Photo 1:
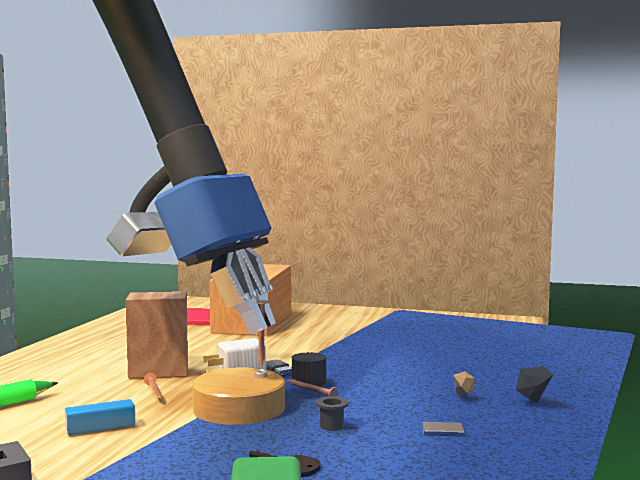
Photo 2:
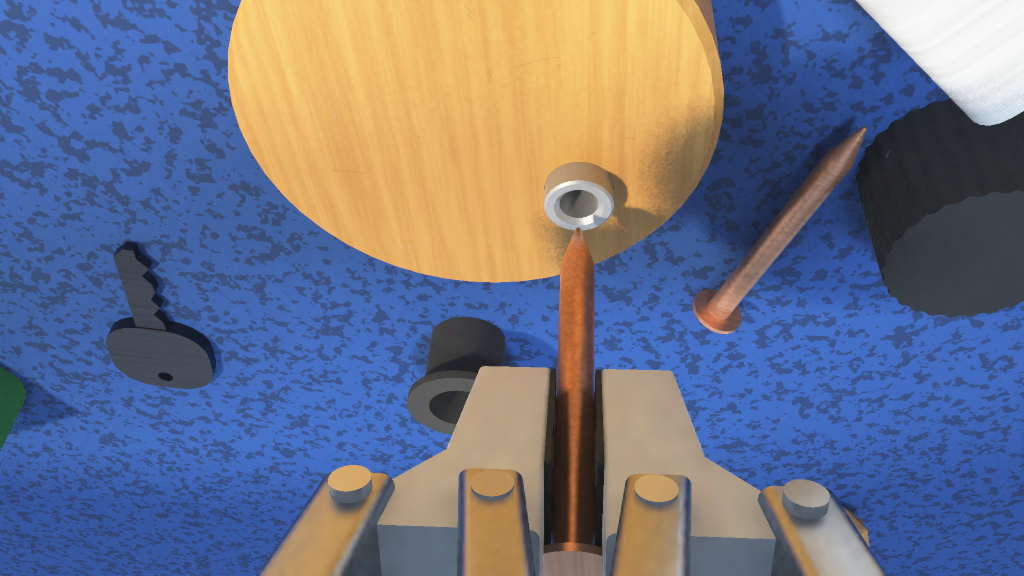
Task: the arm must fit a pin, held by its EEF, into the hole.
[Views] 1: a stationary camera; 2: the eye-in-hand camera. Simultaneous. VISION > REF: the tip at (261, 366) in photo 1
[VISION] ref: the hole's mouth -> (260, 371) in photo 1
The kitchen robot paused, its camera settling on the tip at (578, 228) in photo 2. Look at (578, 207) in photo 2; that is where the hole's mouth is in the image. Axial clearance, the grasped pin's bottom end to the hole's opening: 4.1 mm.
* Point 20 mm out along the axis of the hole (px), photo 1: (260, 348)
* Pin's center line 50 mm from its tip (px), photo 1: (261, 308)
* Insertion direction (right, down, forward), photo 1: [0.00, 0.99, 0.12]
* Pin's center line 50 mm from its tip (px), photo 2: (573, 521)
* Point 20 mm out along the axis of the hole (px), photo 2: (577, 303)
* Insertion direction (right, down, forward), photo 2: [0.06, -0.76, 0.64]
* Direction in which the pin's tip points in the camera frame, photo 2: [0.06, -0.77, 0.64]
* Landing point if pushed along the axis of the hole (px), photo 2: (578, 210)
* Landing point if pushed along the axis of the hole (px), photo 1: (261, 371)
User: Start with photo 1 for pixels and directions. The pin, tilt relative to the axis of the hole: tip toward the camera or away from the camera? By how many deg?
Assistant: 0°
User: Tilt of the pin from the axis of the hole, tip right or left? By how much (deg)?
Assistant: 0°
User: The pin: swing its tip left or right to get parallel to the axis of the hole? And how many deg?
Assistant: 0°
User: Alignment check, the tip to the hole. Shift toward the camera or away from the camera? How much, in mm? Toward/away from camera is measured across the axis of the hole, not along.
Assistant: Away, 0.3 mm
